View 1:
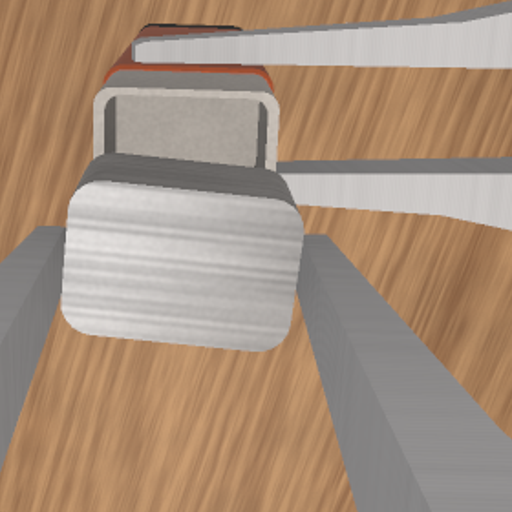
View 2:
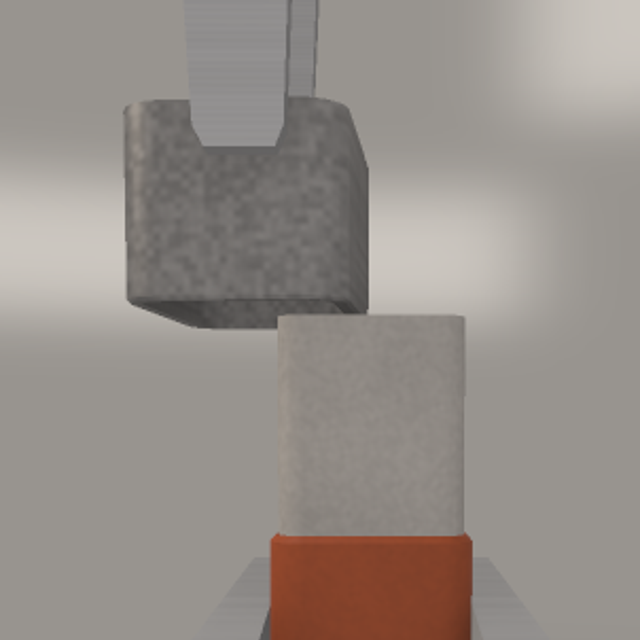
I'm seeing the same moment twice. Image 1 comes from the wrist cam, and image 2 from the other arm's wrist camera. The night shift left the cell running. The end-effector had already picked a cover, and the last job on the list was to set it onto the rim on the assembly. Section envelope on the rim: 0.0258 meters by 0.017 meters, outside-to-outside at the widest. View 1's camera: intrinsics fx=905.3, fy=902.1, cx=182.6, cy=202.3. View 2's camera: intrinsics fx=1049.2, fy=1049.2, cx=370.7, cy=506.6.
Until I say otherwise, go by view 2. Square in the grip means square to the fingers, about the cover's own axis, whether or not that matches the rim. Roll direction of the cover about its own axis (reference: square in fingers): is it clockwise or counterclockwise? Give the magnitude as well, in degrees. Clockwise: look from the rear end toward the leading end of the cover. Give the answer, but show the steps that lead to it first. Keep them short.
Across its leading end, its midline runs from (160, 316) to (359, 315)
Square in the fingers, that would run from (158, 316) to (360, 316)
So it's rolled about 4° clockwise
Answer: 4° clockwise
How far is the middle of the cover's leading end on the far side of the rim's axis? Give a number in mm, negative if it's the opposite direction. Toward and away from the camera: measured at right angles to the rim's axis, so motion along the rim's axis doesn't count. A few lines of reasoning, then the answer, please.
Leading end at (259, 316), rim at (371, 329)
Gap along the axis ≈ 1.3 mm
Pushed straight on, it lands at (259, 329)
Its miss has a component of 0.6 px away from the camera
Scale that way ≈ 1.02 px/mm
Offset = 0.6 / 1.02 = 0.6 mm
Answer: 0.6
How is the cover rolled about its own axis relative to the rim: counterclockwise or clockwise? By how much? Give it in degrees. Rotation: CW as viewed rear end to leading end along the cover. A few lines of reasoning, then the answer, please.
Across its leading end, its midline runs from (160, 316) to (359, 315)
Matched to the rim, that would run from (158, 316) to (360, 316)
So it's rolled about 4° clockwise
Answer: 4° clockwise
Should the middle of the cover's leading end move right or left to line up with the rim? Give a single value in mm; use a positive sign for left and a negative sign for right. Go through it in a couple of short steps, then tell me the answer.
Leading end at (259, 316), rim at (371, 329)
Gap along the axis ≈ 1.3 mm
Pushed straight on, it lands at (259, 329)
Its miss has a component of 111.8 px left
Scale that way ≈ 9.96 px/mm
Offset = 111.8 / 9.96 = 11.2 mm
Answer: -11.2
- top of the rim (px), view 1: (185, 149)
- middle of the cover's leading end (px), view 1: (182, 229)
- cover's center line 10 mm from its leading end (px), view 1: (181, 251)
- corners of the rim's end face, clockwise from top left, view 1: (93, 86), (280, 92), (273, 211), (92, 205)
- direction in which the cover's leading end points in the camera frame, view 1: [0.01, -0.26, 0.97]
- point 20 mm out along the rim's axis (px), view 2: (371, 126)
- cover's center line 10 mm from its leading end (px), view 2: (258, 214)
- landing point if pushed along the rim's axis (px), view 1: (182, 226)
